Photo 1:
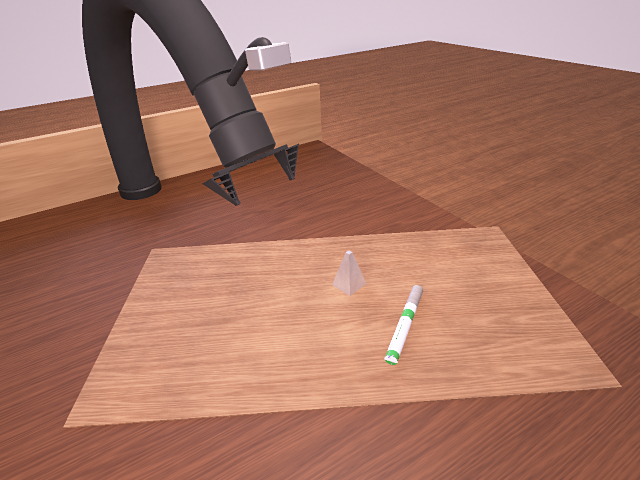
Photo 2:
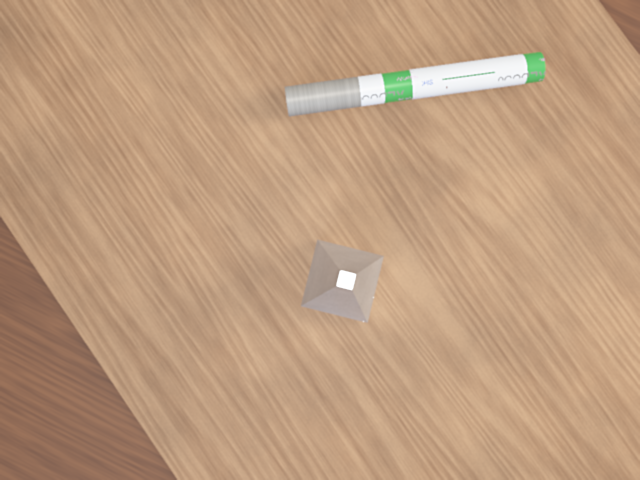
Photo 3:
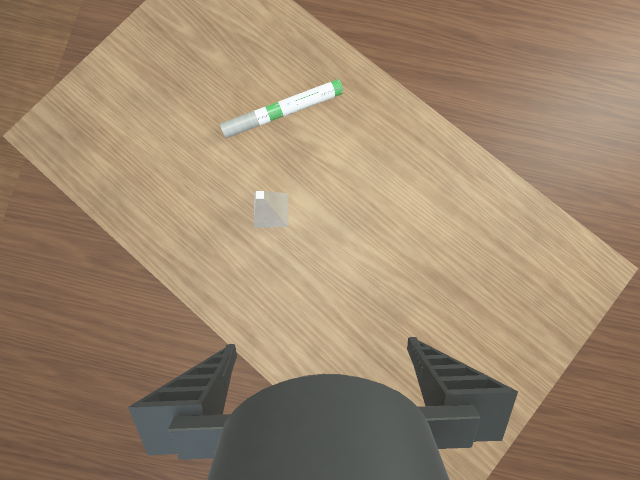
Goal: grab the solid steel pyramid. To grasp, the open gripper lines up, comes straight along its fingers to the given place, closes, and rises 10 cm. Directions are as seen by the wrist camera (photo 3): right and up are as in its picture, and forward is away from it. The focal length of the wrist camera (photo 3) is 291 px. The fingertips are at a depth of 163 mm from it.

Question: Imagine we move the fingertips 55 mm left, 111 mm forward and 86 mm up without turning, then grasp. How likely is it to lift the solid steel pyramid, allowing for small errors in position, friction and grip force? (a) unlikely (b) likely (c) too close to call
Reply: c

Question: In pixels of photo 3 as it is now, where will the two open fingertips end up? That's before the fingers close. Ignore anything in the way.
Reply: [211, 213] and [313, 210]

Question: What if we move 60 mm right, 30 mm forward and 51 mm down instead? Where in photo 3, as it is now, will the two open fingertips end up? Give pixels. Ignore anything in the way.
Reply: [339, 410] and [483, 404]

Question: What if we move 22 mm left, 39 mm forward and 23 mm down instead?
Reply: [221, 361] and [359, 356]

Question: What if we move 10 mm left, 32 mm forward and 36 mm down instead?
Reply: [235, 385] and [378, 380]

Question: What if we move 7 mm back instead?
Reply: [232, 354] and [411, 347]
